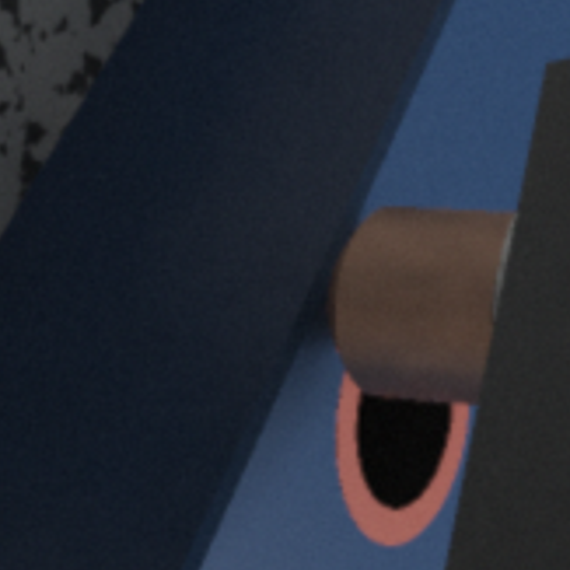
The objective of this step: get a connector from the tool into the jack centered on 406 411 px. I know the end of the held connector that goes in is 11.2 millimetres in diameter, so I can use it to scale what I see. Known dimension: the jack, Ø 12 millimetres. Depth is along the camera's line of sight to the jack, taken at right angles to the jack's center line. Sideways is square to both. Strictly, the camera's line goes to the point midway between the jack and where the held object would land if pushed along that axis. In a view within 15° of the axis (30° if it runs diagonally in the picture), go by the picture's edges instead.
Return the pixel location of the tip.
(362, 297)
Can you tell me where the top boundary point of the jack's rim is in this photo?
(416, 316)
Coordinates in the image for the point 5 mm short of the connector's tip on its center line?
(430, 302)
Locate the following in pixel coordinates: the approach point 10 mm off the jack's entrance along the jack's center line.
(536, 425)
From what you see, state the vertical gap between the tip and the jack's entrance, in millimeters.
2.4 mm
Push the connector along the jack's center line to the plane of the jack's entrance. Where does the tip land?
(330, 294)
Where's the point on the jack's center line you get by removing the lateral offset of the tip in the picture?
(437, 415)
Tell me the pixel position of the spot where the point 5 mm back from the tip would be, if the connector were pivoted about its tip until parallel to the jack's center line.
(429, 302)
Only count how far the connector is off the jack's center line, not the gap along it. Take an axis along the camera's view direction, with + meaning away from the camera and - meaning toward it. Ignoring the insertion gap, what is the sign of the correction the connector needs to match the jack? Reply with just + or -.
+
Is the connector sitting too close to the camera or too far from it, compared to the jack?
Too close
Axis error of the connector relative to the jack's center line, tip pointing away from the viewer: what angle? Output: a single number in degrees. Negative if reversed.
-1.8
